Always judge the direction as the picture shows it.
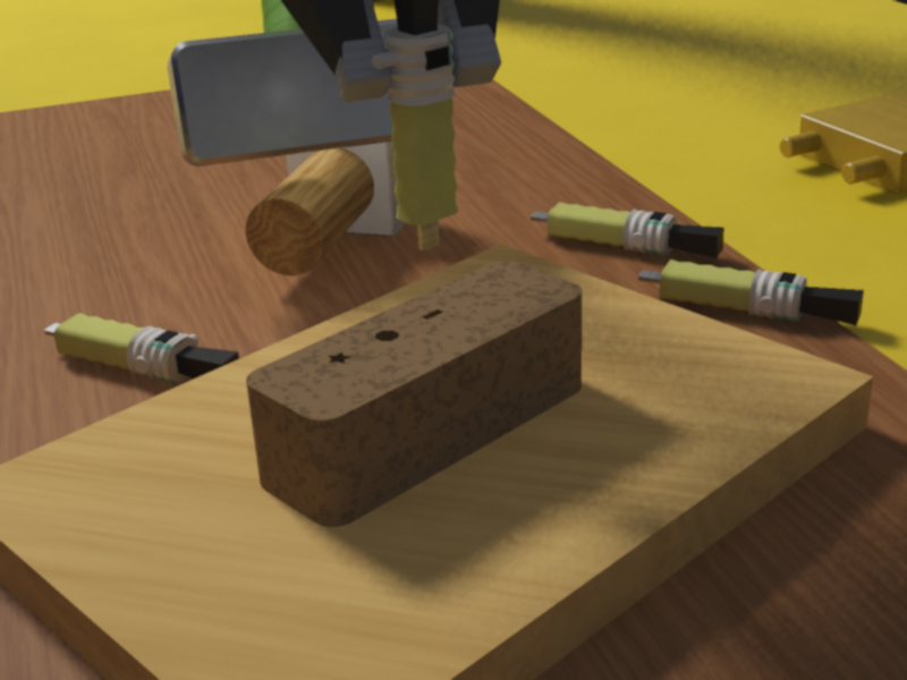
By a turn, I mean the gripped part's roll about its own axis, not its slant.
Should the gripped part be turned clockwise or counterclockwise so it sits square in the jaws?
Clockwise
